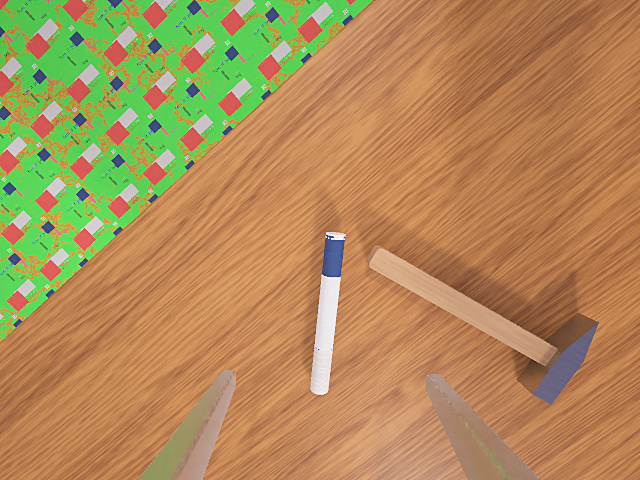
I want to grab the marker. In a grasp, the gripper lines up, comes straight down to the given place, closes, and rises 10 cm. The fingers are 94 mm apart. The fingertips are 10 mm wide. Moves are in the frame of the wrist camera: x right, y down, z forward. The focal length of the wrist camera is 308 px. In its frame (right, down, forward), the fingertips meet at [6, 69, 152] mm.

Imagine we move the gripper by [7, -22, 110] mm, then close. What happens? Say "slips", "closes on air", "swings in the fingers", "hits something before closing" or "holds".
holds
